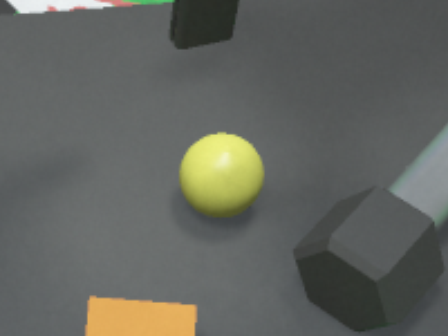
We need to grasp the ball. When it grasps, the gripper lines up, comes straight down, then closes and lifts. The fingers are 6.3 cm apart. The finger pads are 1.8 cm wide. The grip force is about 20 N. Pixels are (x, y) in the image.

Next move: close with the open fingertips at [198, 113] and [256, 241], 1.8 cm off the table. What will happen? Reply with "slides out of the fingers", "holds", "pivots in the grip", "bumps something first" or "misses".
holds
